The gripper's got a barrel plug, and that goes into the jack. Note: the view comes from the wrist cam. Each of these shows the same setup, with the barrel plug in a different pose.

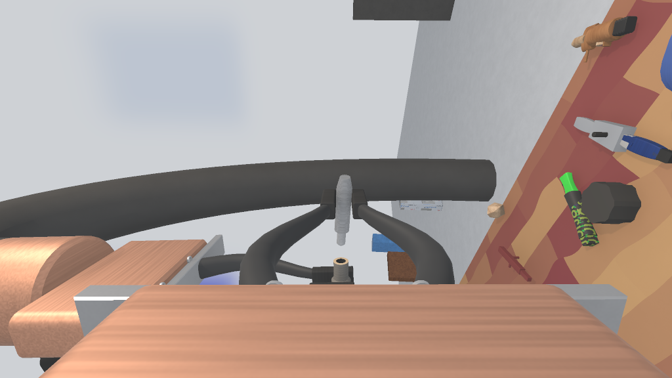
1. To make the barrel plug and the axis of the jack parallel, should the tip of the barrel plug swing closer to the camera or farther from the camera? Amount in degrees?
closer, 13 degrees
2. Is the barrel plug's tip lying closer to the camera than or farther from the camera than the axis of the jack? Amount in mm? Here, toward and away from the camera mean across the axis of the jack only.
farther, 1.2 mm
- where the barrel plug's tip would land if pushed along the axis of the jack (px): (341,260)
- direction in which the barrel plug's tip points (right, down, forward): [-0.05, 0.88, 0.47]

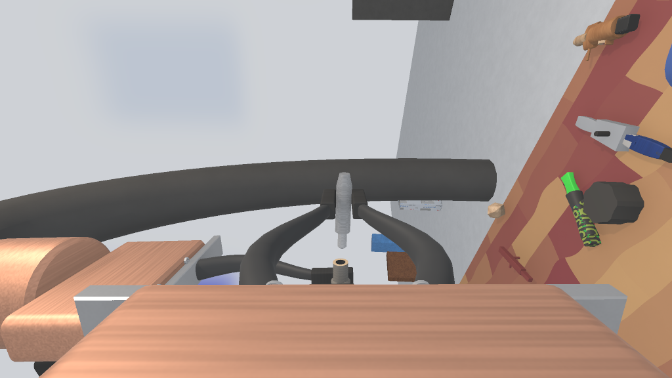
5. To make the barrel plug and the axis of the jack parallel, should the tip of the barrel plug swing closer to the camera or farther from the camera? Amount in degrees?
closer, 3 degrees
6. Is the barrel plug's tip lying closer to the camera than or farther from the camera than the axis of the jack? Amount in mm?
closer, 1.1 mm
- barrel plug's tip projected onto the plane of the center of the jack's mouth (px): (342,262)
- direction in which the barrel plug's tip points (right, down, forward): [-0.03, 0.95, 0.32]

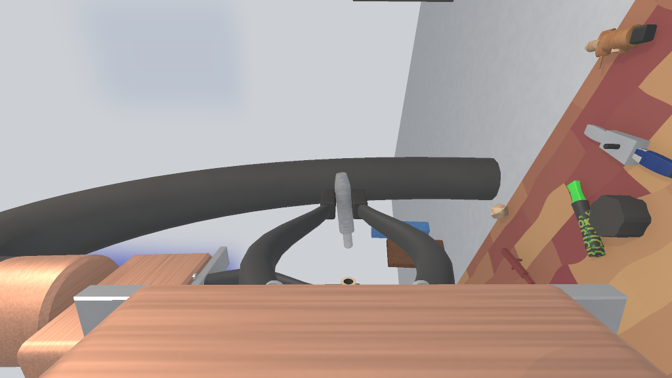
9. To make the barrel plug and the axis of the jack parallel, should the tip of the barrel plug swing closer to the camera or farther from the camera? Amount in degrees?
0 degrees
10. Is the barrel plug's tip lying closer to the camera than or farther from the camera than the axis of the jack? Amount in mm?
farther, 1.6 mm
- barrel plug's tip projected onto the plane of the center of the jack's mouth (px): (348,280)
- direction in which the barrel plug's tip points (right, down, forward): [0.10, 0.94, 0.31]

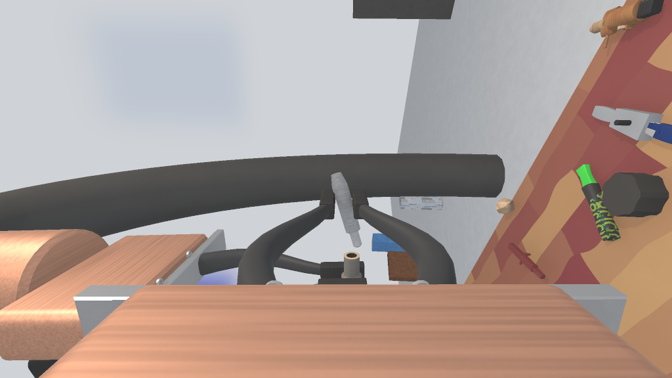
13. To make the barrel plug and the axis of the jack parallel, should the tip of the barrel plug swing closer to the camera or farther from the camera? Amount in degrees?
closer, 2 degrees
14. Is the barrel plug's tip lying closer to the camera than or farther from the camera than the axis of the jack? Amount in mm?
farther, 5.9 mm
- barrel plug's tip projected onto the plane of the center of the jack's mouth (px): (357,251)
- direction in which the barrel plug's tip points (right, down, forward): [0.28, 0.92, 0.26]

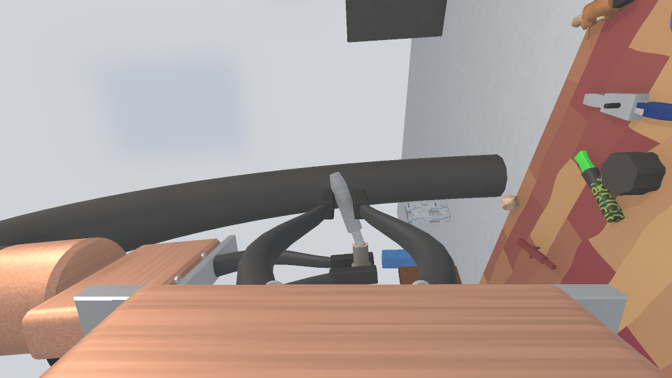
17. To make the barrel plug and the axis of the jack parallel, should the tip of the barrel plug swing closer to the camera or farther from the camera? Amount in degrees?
closer, 2 degrees
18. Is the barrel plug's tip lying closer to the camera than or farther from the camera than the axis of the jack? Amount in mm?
closer, 3.8 mm
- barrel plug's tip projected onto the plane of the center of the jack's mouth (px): (360,246)
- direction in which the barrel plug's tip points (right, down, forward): [0.34, 0.92, 0.20]

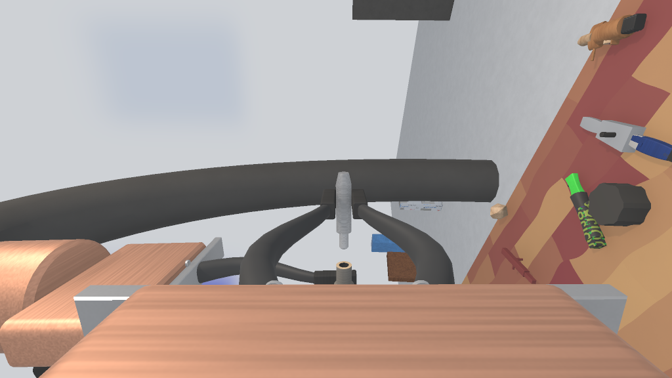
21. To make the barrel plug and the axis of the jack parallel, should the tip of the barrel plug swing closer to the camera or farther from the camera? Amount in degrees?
0 degrees
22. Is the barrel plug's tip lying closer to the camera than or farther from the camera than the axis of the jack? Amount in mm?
0.0 mm
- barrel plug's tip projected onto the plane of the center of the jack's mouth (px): (343,265)
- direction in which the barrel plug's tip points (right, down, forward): [0.01, 0.96, 0.26]

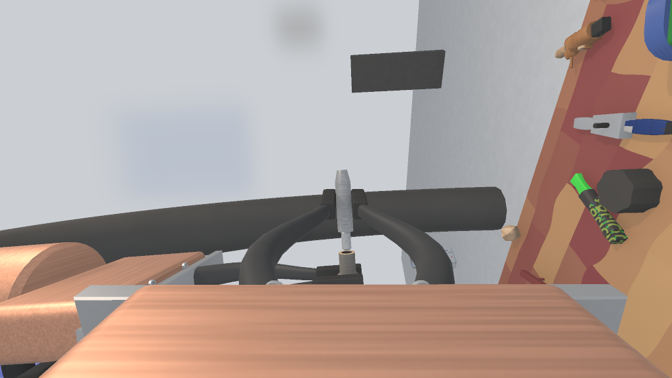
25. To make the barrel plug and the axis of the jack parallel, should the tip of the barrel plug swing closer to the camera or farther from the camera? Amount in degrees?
0 degrees
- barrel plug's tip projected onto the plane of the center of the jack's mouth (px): (346,252)
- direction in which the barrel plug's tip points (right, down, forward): [0.06, 1.00, 0.05]

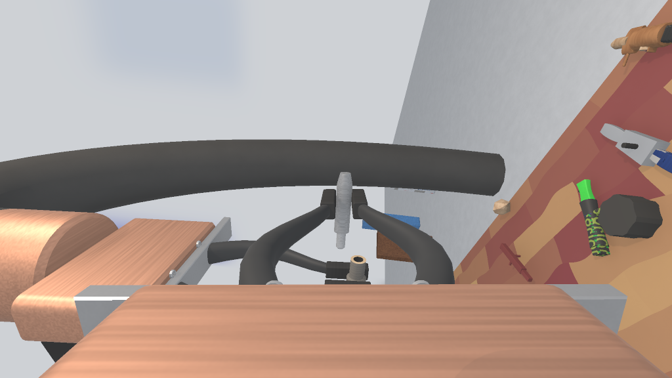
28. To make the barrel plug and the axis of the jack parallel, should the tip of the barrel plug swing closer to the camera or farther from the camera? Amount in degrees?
farther, 4 degrees
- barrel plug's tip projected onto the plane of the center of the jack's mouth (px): (339,258)
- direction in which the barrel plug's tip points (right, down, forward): [-0.06, 0.96, 0.28]
